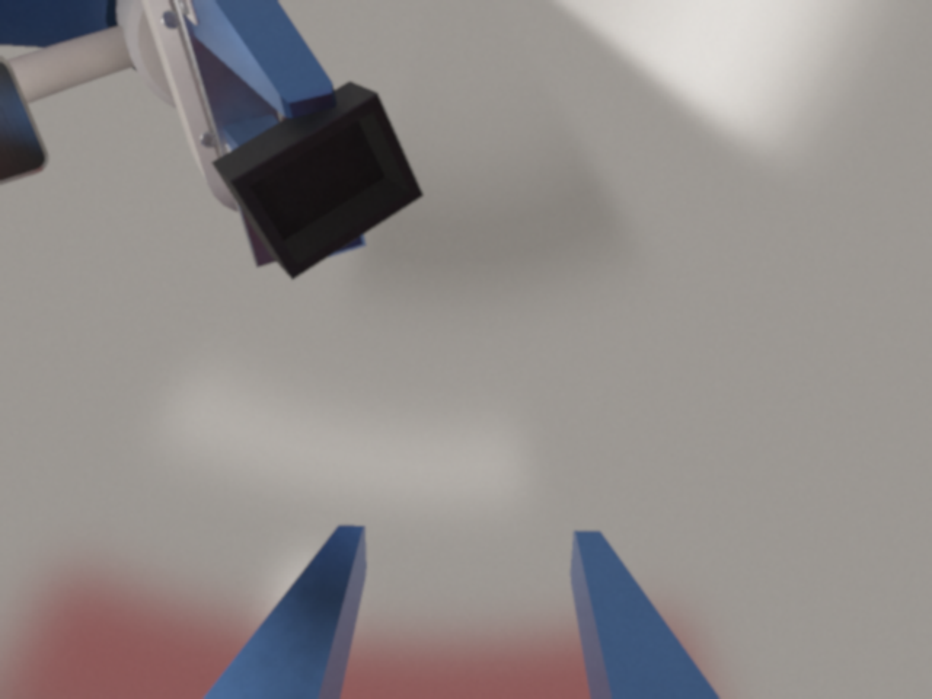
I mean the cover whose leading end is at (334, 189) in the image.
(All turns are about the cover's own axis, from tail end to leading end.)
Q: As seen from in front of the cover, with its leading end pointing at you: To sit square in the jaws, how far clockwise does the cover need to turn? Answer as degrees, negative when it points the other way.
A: 15
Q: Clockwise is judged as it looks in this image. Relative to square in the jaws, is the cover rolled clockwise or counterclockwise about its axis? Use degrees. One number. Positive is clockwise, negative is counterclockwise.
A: -15
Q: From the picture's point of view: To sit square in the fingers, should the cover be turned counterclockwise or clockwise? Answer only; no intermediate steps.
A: Clockwise
